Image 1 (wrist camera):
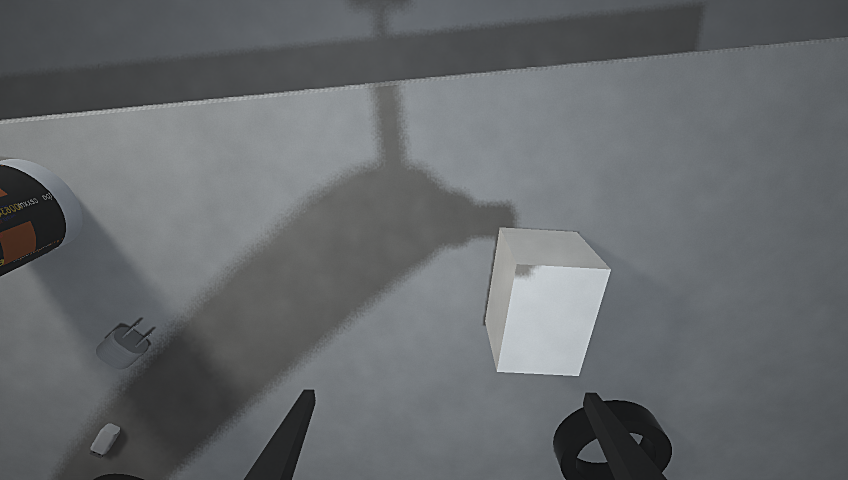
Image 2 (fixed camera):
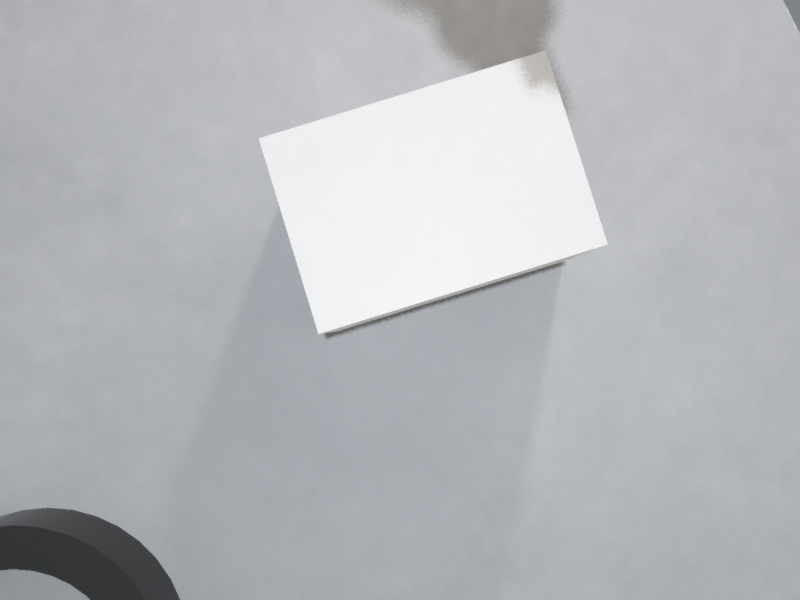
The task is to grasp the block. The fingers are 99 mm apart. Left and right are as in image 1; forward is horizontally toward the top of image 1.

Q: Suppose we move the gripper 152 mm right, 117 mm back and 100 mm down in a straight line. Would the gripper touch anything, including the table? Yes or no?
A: No
